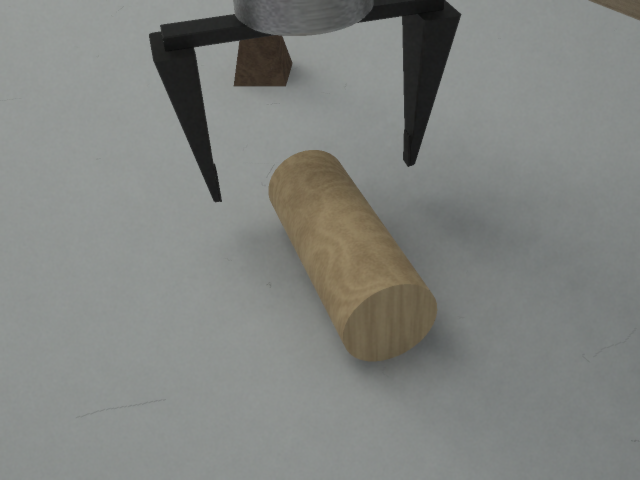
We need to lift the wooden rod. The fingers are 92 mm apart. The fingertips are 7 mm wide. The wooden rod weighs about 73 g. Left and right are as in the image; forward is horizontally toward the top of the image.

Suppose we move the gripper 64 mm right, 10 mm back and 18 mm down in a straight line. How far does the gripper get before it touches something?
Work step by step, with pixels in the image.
Path of the gripper's tip: (315, 180) to (449, 217)
Height above the table: 23 mm to 5 mm
After 26 mm, a finger hits the wooden rod at (272, 202).
Answer: About 26 mm
